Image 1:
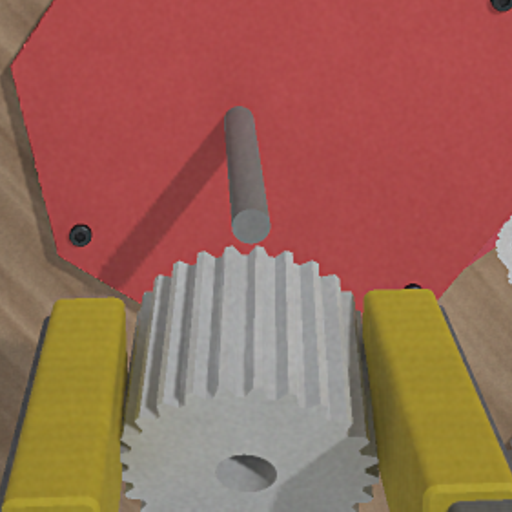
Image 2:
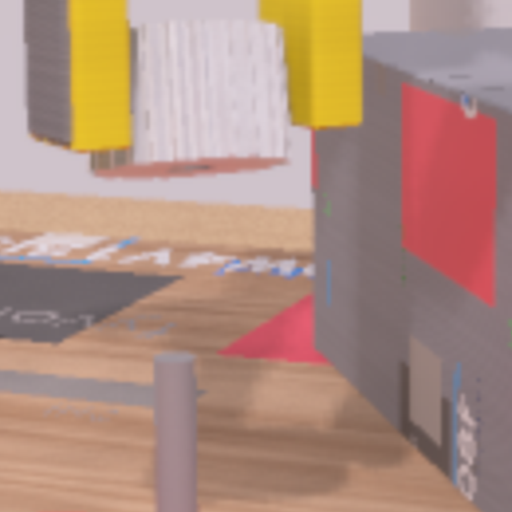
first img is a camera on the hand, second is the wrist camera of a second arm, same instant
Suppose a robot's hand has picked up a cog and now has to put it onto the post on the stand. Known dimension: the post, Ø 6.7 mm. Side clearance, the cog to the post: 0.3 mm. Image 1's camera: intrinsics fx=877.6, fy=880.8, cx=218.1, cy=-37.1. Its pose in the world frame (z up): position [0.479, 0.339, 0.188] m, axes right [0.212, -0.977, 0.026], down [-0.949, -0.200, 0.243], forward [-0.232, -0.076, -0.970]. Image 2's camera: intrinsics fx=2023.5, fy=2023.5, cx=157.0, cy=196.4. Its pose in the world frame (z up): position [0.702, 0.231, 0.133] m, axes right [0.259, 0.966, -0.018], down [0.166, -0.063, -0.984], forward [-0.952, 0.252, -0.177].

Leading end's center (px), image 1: (249, 327)
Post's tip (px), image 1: (251, 226)
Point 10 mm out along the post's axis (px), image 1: (254, 259)
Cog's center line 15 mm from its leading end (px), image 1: (247, 429)
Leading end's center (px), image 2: (190, 168)
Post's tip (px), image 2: (174, 357)
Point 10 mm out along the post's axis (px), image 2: (173, 295)
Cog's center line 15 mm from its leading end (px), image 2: (184, 72)
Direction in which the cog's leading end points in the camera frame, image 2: [0.07, 0.99, -0.08]
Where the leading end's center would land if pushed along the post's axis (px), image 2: (193, 358)
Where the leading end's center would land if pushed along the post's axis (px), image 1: (238, 214)
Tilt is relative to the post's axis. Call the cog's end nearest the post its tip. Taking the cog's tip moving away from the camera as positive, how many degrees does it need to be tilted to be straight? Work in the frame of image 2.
15°
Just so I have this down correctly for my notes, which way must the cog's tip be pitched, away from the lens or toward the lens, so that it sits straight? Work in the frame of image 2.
Away
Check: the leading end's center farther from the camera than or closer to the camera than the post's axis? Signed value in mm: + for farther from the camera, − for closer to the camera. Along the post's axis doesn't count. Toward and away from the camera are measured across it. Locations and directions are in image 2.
-1.1
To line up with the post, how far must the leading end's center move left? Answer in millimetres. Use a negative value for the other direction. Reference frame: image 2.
3.1
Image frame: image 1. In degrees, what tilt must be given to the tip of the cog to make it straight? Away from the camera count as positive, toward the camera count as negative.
+14°
